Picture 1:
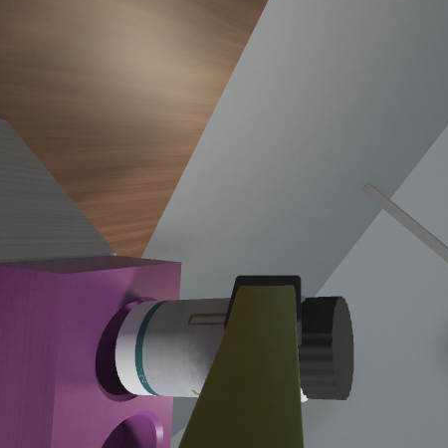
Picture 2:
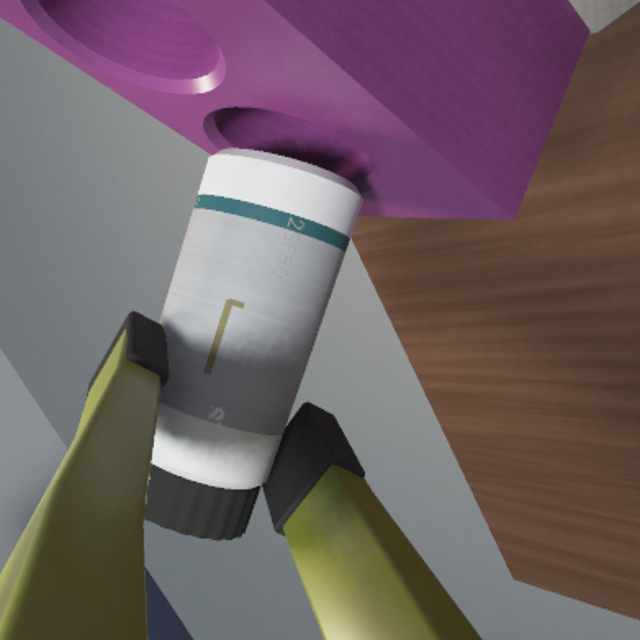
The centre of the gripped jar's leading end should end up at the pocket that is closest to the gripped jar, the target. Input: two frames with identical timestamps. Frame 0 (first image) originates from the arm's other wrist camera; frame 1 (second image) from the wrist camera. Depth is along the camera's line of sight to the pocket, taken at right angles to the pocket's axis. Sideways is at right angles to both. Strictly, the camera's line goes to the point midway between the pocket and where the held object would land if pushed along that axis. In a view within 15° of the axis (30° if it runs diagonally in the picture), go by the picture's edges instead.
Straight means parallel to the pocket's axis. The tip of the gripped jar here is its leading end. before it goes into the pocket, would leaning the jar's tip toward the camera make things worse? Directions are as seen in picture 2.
yes
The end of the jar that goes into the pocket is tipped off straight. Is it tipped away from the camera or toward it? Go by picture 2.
toward
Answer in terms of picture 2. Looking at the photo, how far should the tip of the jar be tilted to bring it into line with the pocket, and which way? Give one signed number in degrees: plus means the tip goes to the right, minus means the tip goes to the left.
3.5°
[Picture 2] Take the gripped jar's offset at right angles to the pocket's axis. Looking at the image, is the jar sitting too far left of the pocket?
No
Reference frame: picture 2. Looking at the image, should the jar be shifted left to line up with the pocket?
Yes
